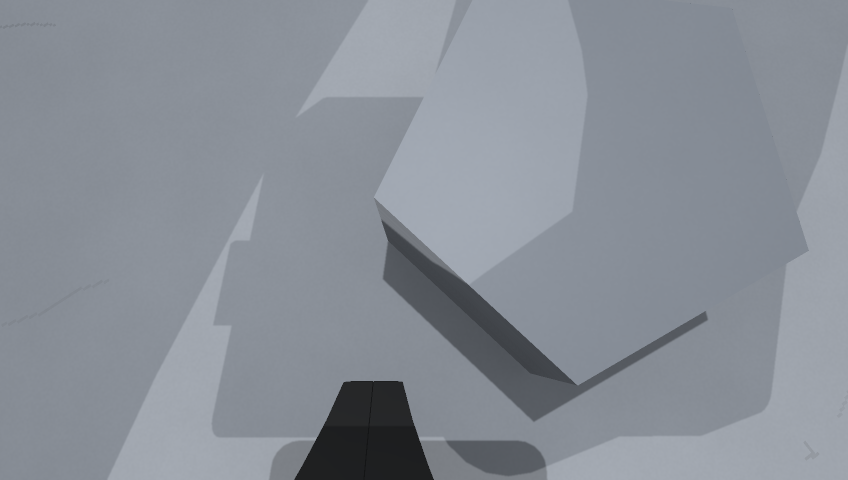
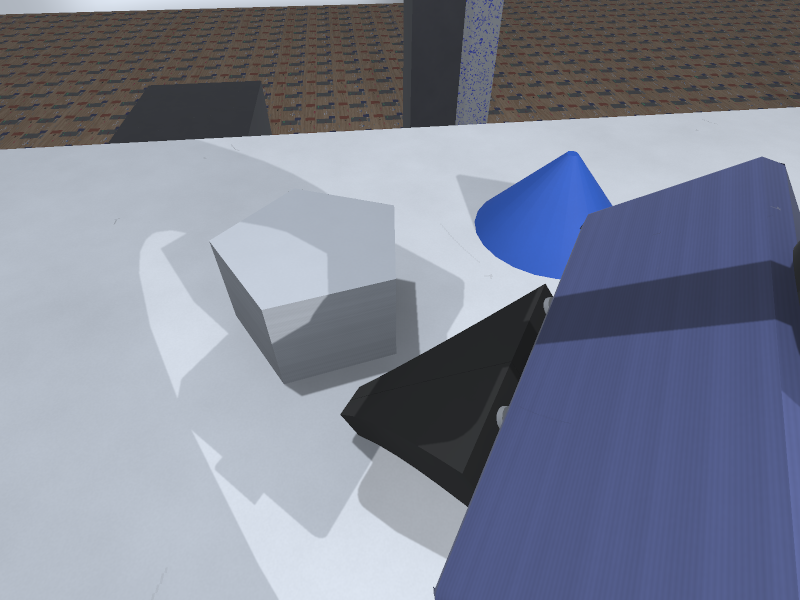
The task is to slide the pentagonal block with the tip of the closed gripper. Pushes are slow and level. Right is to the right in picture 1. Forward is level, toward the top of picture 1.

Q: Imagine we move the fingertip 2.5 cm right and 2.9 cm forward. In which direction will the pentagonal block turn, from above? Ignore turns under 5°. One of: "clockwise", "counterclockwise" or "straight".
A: straight
